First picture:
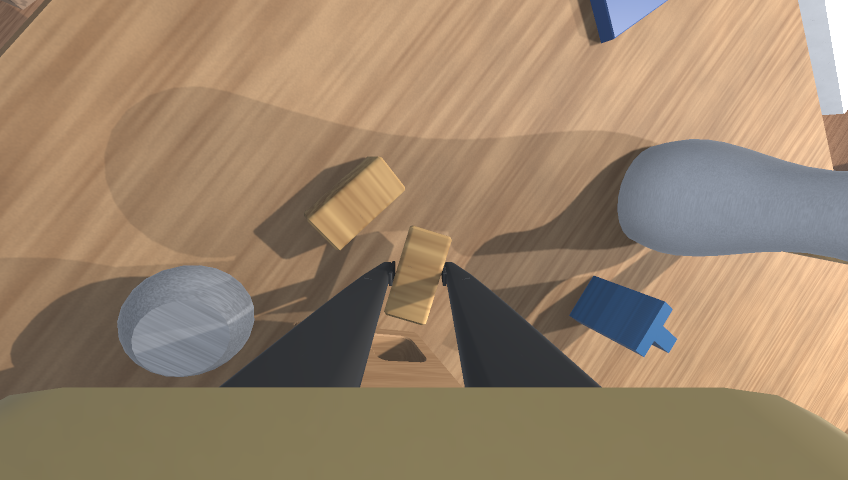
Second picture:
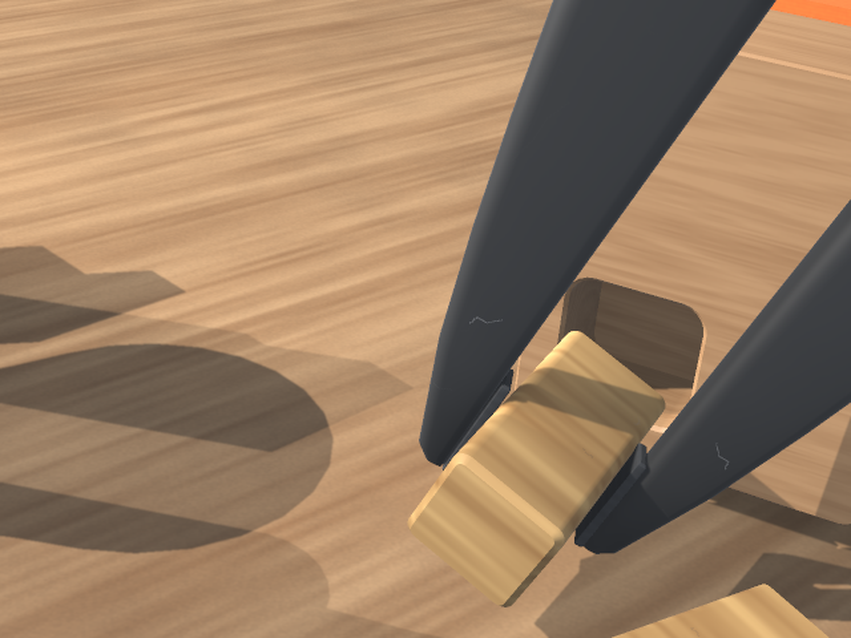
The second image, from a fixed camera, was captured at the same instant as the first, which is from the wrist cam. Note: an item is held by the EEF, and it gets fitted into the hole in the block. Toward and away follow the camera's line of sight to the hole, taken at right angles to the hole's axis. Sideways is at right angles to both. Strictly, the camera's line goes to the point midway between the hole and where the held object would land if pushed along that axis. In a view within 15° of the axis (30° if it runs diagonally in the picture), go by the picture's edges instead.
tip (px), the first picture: (404, 314)
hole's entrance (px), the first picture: (395, 347)
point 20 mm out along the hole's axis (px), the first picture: (408, 303)
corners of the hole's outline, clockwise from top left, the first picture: (364, 333), (408, 336), (428, 361), (379, 359)
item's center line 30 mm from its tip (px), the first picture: (425, 246)
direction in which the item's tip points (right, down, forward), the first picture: [-0.29, 0.96, 0.04]
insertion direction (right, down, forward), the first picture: [-0.28, 0.95, 0.11]
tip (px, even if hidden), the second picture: (594, 398)
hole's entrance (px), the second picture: (627, 356)
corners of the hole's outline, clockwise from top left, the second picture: (571, 275), (706, 314), (682, 436), (553, 394)
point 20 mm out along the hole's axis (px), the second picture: (581, 414)
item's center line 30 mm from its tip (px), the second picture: (504, 507)
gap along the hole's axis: 14.6 mm
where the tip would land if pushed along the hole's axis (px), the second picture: (626, 357)
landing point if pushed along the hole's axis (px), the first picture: (395, 346)

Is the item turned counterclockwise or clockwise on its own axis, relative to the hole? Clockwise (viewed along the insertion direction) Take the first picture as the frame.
clockwise

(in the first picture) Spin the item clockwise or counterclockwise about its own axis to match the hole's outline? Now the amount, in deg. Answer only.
counterclockwise, 24°

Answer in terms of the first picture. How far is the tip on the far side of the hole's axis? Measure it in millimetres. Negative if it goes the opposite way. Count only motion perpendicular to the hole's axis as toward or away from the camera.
+0.2

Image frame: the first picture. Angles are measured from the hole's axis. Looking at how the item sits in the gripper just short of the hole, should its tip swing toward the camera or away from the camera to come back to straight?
Its tip should swing 4° away from the camera.
